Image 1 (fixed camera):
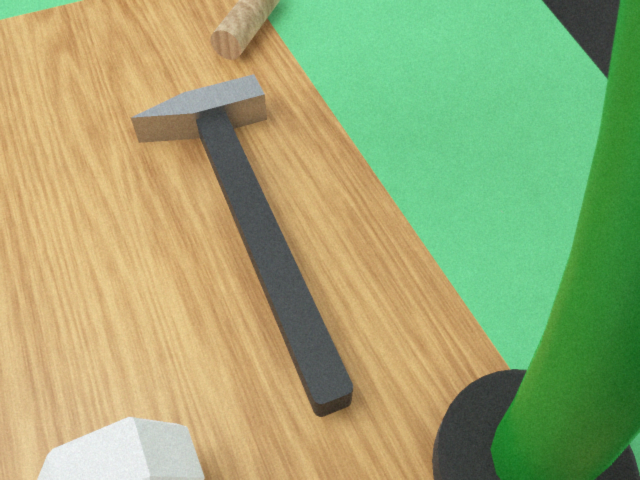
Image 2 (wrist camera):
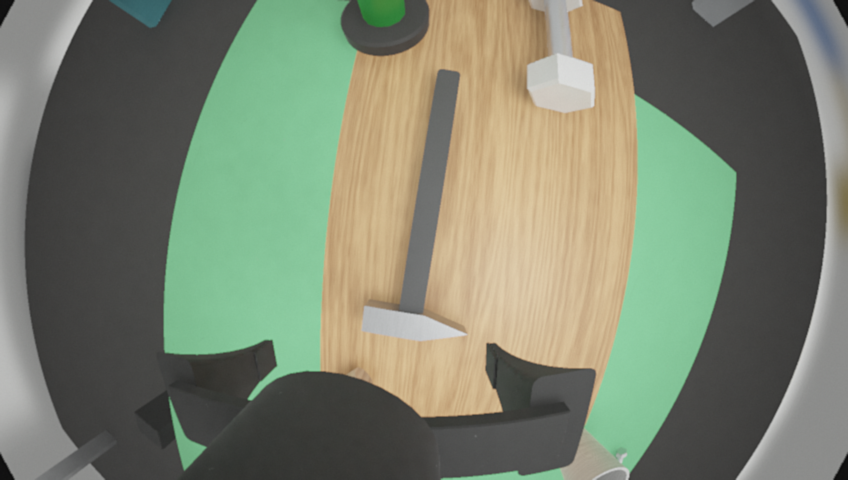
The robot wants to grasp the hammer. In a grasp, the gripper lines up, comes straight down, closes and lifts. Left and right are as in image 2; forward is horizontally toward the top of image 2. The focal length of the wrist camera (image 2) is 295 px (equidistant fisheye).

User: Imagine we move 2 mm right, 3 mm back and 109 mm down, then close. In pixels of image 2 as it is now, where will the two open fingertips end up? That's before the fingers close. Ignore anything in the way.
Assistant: (336, 305) and (462, 304)

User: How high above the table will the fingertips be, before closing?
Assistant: 21 mm

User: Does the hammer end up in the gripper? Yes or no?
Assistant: No
